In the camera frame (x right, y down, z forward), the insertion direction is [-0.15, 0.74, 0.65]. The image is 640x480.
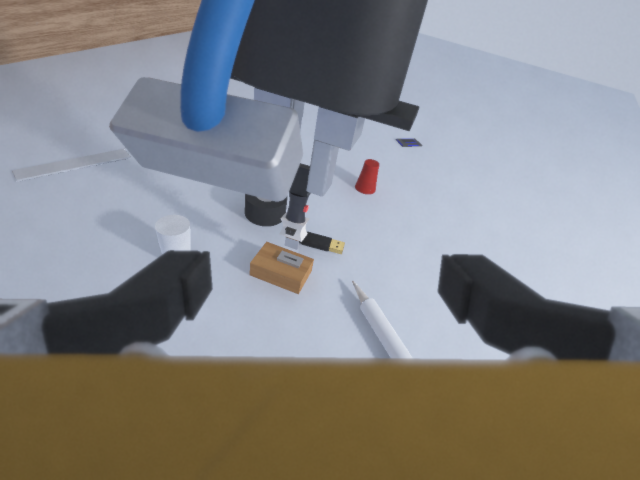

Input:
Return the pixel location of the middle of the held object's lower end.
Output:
(291, 247)
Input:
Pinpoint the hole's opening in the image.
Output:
(290, 258)
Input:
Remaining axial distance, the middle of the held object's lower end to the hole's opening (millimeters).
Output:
12.7 mm
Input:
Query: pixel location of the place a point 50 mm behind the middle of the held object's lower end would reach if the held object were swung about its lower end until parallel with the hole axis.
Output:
(298, 191)
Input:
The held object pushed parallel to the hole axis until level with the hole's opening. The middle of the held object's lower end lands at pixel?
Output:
(289, 259)
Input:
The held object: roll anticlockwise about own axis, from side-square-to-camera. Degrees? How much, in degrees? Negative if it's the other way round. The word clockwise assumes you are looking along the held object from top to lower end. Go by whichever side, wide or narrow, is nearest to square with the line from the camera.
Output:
-18
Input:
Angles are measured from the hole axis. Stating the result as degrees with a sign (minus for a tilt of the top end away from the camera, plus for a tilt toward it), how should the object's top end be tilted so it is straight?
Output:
+7°
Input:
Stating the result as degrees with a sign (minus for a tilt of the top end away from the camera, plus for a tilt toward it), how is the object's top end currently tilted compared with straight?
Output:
-7°
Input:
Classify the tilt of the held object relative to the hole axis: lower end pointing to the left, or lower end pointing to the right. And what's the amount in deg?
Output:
0 degrees
